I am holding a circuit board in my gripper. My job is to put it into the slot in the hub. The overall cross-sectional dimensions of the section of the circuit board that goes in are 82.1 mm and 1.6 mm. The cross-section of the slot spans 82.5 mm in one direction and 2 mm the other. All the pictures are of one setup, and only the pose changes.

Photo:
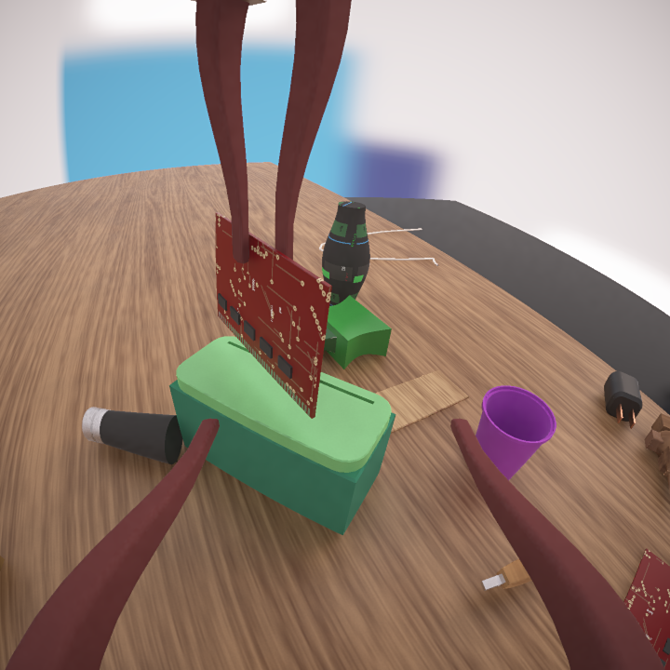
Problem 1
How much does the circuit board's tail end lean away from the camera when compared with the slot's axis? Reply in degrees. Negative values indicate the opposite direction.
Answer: -1

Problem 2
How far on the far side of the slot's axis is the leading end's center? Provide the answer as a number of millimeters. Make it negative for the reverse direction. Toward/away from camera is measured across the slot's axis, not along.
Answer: -7.5

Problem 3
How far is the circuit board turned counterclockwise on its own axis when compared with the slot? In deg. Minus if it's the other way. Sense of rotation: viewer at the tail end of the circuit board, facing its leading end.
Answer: -23

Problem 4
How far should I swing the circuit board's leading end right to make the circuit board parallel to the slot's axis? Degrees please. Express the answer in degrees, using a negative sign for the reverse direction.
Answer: 2

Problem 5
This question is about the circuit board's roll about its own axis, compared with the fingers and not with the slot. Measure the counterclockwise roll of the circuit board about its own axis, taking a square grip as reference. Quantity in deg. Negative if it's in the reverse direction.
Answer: -23

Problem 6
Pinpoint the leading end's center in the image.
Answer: [257, 359]

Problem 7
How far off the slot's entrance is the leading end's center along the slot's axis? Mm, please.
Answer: 12.3 mm

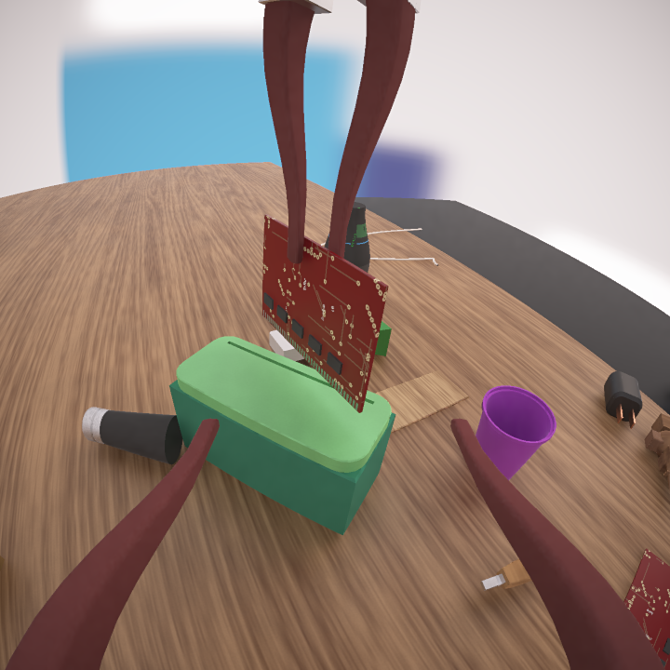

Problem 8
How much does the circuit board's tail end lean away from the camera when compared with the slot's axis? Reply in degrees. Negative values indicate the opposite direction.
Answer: 0

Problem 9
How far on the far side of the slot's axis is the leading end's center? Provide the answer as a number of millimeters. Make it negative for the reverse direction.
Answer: -2.4

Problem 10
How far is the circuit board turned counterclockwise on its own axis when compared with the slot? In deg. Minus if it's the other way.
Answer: -27

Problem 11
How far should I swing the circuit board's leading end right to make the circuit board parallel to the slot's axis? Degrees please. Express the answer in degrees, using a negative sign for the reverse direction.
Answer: 1

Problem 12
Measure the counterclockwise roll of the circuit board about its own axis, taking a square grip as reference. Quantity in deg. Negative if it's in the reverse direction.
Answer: -27

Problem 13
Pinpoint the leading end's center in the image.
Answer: [304, 356]

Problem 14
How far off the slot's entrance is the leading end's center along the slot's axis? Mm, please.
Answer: 10.2 mm
